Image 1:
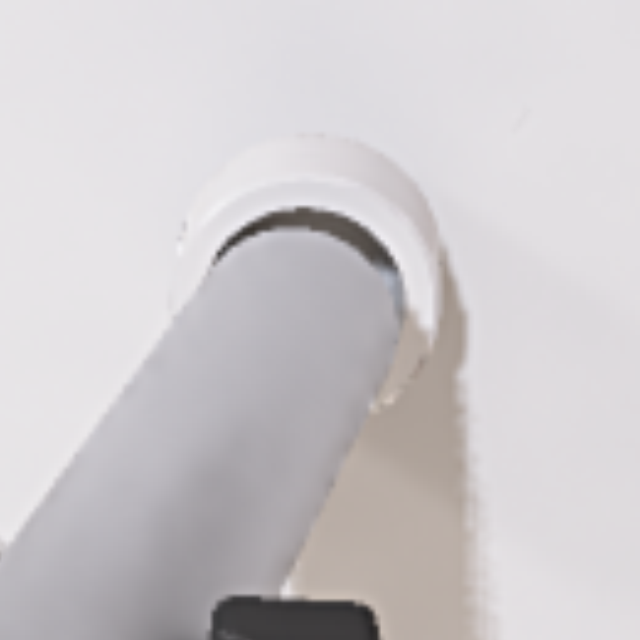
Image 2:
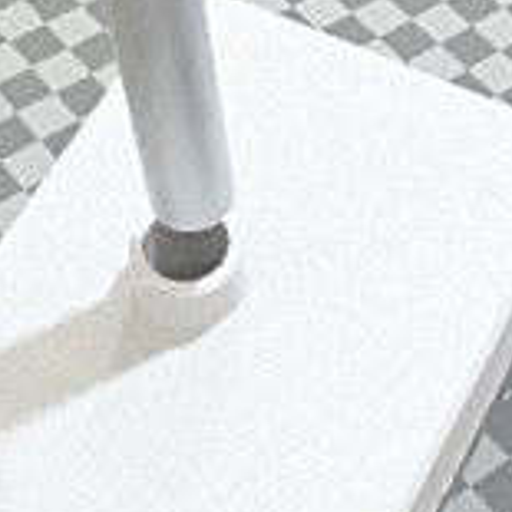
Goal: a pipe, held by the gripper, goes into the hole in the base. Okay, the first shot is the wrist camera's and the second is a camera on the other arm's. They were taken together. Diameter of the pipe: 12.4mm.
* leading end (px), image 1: (294, 329)
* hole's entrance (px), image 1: (303, 306)
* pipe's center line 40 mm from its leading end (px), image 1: (154, 560)
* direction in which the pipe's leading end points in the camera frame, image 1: [0.29, -0.36, 0.89]
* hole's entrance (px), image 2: (186, 243)
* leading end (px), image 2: (192, 196)
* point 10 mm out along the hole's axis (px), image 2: (179, 207)
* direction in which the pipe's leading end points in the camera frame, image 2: [0.09, 0.66, 0.74]
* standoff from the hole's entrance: 11.6 mm
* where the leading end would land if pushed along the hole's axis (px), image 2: (200, 237)
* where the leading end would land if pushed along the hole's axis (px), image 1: (302, 273)
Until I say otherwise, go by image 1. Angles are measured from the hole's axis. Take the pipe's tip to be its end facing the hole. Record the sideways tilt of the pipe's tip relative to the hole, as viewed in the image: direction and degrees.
Right, 7.2°
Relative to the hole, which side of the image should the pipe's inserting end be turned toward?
Left
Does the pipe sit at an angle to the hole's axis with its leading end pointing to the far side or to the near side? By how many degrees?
0.0 degrees
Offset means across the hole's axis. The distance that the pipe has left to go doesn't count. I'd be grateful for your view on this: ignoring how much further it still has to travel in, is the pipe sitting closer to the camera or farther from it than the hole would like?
closer
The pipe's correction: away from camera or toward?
Away from the camera.
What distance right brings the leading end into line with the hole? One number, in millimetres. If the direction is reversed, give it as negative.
0.3
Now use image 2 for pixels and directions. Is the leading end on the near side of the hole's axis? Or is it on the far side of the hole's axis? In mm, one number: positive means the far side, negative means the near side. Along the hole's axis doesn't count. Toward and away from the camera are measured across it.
0.5
